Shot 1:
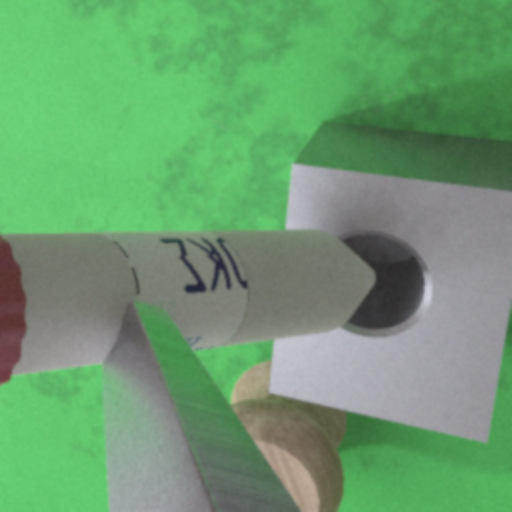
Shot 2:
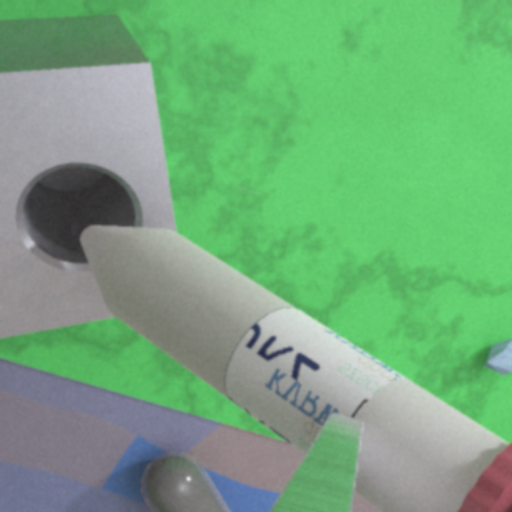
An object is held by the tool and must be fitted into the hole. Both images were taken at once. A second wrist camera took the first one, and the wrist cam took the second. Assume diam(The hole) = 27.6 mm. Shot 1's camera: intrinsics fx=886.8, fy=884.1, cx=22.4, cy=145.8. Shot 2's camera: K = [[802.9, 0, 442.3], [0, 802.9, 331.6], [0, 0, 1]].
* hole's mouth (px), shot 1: [369, 284]
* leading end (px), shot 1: [364, 276]
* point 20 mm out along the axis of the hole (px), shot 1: [363, 310]
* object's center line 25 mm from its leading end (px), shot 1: [309, 281]
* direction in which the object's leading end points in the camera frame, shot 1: [0.79, 0.05, 0.62]
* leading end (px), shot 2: [91, 236]
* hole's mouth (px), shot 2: [81, 219]
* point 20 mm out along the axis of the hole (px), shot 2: [88, 249]
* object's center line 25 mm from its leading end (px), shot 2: [152, 278]
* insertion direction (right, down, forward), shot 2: [-0.43, -0.48, 0.76]
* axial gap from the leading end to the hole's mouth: 4.5 mm
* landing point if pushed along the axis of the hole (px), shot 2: [89, 230]
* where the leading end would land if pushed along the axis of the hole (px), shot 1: [365, 271]

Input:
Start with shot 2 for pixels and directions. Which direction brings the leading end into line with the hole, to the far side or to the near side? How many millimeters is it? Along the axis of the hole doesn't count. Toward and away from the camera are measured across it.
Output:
3.5 mm to the near side

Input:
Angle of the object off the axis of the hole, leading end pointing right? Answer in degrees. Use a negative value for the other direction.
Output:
-27.6

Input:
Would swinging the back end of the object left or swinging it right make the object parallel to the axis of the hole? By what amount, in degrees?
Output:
27.6° left

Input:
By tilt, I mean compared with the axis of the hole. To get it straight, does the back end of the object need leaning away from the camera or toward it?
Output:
Toward the camera

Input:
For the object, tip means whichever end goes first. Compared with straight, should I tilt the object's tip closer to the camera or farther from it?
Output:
Farther from the camera.
